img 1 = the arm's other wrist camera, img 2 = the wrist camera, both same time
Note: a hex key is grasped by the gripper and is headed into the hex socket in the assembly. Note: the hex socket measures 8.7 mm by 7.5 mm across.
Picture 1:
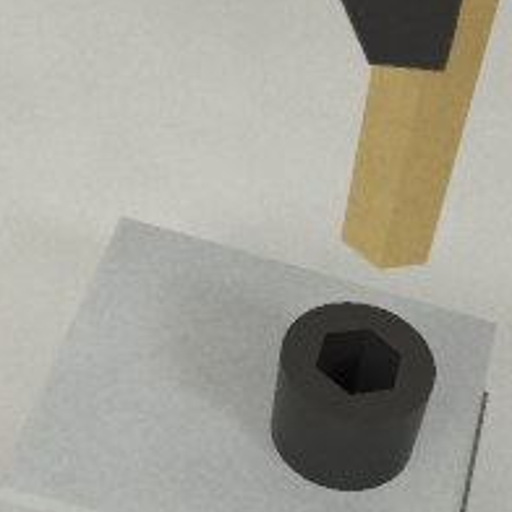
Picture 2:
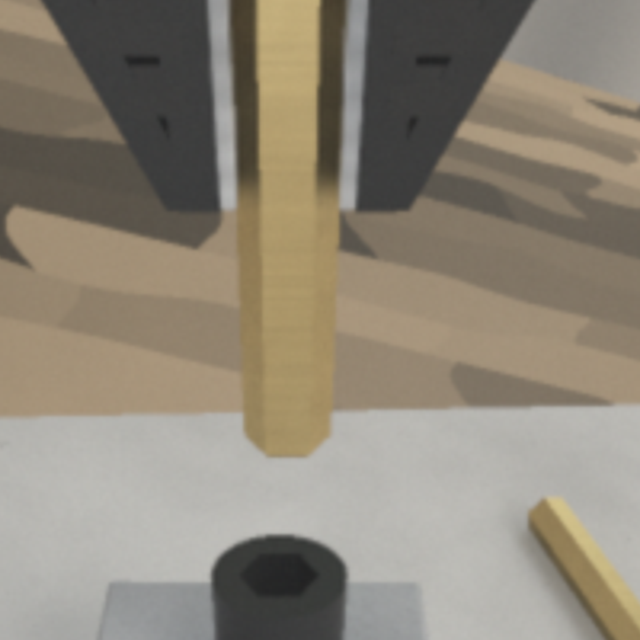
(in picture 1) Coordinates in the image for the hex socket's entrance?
(359, 360)
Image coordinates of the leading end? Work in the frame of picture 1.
(387, 239)
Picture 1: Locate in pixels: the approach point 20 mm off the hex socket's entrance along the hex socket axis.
(398, 190)
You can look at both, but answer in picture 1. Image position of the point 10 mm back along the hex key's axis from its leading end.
(411, 135)
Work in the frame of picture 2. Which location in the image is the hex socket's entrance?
(279, 574)
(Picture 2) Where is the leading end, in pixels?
(287, 440)
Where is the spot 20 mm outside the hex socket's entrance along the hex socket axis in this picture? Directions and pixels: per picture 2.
(277, 398)
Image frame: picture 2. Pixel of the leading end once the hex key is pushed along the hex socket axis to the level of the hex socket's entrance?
(287, 574)
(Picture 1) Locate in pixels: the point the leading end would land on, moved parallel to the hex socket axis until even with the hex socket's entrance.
(357, 367)
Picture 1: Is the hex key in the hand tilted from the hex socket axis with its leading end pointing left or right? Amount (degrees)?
0.0°
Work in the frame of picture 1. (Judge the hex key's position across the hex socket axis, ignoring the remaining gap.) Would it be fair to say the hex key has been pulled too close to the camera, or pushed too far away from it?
pulled
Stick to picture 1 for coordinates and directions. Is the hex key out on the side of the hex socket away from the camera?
No
